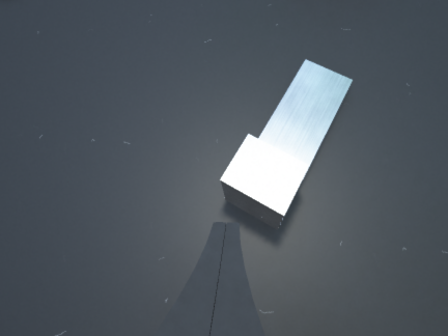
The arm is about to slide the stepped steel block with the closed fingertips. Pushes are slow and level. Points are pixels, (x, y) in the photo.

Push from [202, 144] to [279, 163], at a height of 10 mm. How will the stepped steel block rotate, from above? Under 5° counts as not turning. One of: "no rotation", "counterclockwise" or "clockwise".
counterclockwise
